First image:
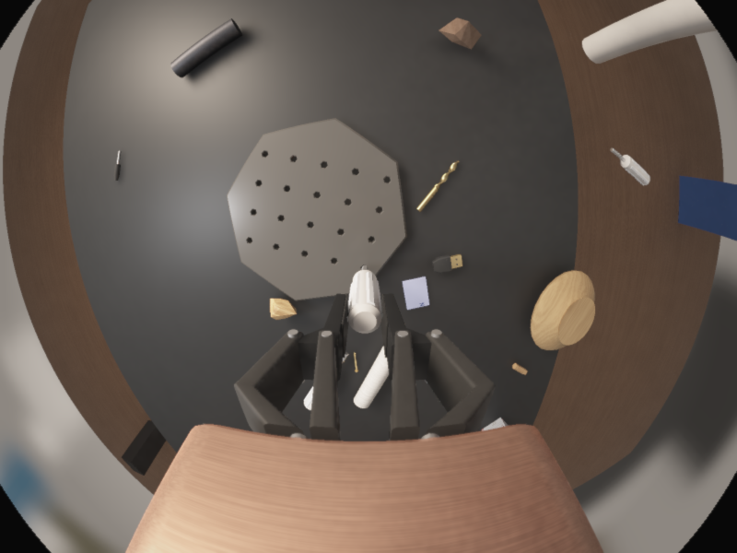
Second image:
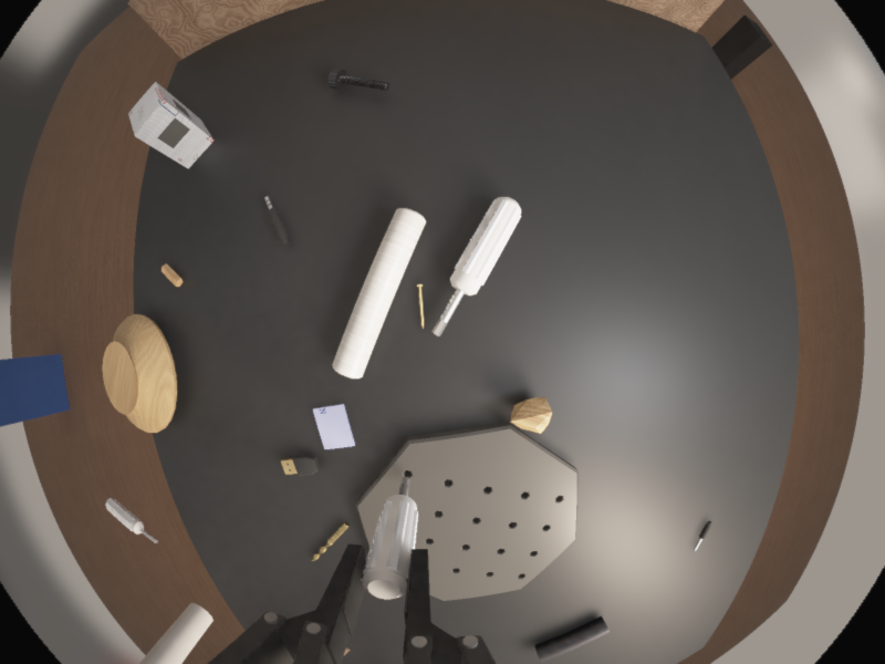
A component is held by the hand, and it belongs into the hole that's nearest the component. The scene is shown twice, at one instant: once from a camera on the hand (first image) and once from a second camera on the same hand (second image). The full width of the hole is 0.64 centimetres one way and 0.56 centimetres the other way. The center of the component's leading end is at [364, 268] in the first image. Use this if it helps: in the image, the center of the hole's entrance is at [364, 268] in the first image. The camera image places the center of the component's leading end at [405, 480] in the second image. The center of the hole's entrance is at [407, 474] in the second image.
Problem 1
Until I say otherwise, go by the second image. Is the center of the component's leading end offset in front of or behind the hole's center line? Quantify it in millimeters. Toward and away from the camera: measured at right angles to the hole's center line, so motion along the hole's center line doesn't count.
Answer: 1.9 mm behind

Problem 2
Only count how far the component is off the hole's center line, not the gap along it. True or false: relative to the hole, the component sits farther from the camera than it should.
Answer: True

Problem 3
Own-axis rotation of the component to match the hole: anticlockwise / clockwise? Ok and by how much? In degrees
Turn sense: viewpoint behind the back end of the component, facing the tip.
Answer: Can't tell exactly from this view: somewhere between 42° clockwise and 6° clockwise. I'd look again from closer, or from another side.
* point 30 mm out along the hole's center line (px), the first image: [364, 278]
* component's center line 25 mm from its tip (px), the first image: [364, 277]
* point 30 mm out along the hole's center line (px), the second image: [403, 496]
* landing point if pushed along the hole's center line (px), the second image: [406, 476]
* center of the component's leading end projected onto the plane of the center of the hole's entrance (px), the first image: [364, 266]
